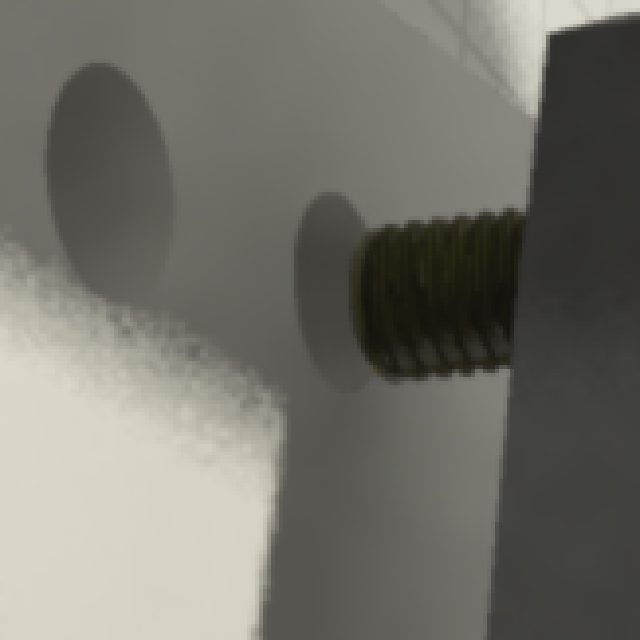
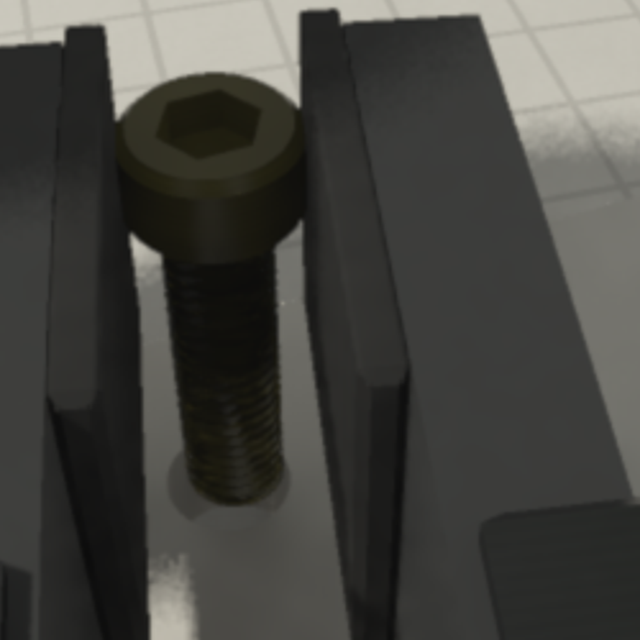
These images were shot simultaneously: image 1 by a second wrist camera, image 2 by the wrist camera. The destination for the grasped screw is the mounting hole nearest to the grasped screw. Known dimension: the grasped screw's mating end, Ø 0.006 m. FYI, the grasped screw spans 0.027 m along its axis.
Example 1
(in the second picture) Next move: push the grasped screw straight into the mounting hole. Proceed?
Yes. It's lined up and straight, so guide it straight in.
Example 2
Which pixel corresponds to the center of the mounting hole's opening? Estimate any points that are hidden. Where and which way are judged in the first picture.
(340,292)
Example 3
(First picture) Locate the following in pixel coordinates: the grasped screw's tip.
(381,305)
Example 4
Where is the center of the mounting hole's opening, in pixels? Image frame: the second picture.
(228,479)
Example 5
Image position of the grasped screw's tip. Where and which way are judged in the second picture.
(235,470)
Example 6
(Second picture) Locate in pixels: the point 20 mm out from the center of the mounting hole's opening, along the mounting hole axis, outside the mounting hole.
(208,241)
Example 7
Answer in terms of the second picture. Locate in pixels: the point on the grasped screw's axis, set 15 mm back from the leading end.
(221,295)
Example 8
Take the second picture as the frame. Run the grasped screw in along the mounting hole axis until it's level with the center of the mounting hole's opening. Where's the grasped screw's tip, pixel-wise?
(236,485)
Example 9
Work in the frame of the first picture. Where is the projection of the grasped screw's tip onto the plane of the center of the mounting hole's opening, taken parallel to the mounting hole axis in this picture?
(344,309)
